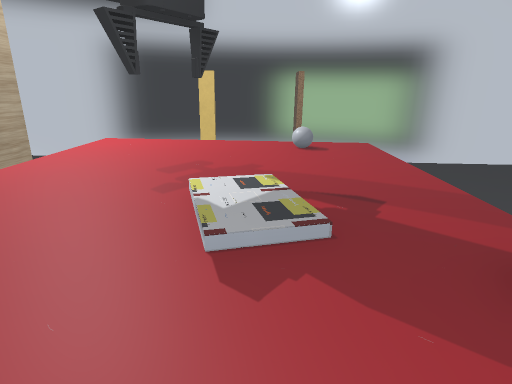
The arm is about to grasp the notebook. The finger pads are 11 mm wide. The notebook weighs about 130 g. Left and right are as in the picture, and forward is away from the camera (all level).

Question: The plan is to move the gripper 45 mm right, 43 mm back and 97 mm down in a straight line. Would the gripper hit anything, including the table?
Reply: No
